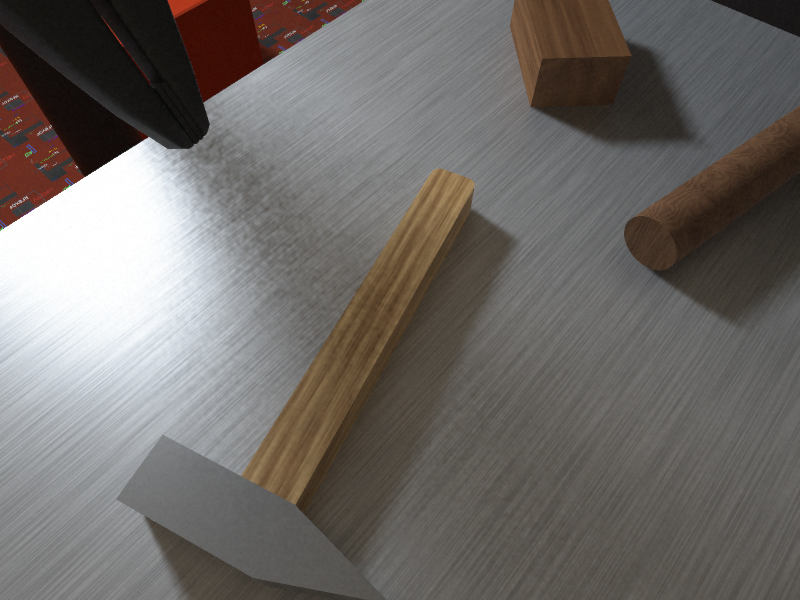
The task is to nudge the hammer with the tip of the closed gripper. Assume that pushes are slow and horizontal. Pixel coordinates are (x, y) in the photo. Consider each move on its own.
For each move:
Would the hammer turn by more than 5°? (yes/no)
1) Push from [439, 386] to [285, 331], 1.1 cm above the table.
yes
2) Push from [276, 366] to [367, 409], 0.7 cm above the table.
yes
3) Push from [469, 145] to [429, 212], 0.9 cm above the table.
no
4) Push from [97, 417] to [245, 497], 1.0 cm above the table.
no
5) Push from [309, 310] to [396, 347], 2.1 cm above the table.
yes
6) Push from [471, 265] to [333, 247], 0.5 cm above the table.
yes
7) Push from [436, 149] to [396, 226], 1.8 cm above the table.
no
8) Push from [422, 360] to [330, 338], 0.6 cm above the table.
yes
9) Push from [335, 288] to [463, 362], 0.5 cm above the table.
yes
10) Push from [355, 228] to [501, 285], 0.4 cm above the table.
yes
